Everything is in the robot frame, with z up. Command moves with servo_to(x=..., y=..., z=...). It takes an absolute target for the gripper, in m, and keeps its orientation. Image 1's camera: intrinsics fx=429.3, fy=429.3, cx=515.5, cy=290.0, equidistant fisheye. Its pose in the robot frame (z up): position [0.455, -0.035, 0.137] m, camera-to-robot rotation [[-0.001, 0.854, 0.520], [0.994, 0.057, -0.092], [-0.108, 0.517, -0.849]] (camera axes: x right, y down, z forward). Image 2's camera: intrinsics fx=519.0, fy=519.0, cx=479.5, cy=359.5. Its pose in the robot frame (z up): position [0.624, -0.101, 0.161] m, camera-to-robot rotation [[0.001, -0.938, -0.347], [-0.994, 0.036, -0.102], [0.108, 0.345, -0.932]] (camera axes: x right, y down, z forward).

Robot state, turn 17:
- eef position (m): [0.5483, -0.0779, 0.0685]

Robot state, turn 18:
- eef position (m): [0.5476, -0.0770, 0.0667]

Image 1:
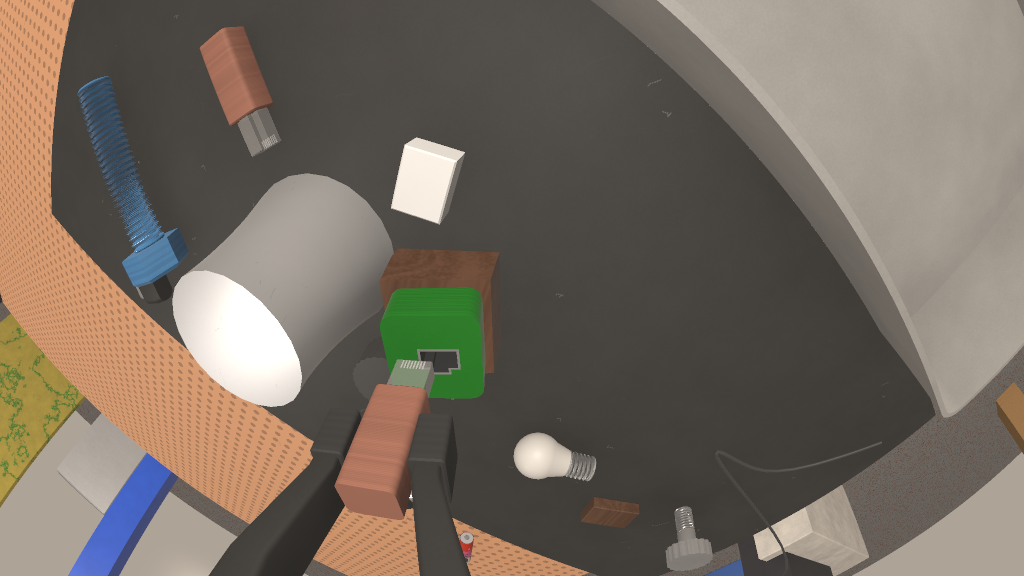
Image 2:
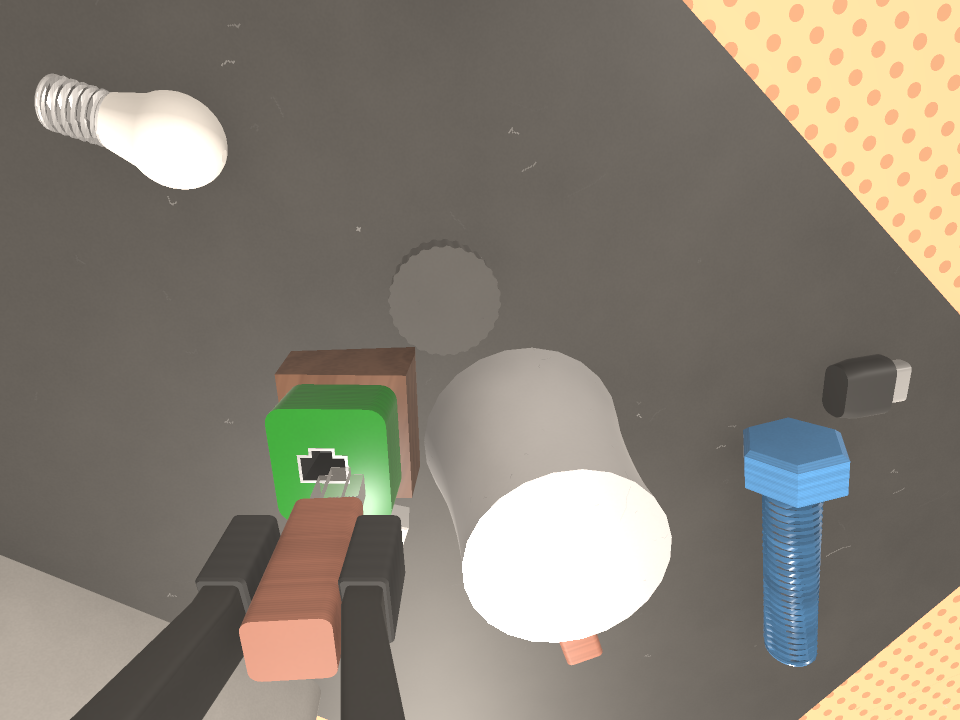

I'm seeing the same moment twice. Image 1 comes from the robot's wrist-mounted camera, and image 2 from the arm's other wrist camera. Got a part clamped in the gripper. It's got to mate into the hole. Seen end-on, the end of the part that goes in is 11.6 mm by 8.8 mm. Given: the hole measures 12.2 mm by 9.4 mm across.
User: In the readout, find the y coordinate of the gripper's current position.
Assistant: -0.0770 m
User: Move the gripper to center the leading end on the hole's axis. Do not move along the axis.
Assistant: servo_to(x=0.5488, y=-0.0704, z=0.0658)
